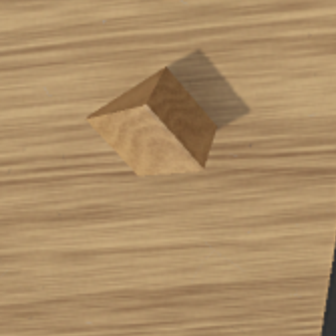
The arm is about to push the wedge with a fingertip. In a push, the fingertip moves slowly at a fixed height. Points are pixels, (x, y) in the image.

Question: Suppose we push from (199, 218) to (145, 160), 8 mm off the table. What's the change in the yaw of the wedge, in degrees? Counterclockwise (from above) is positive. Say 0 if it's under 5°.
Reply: -24
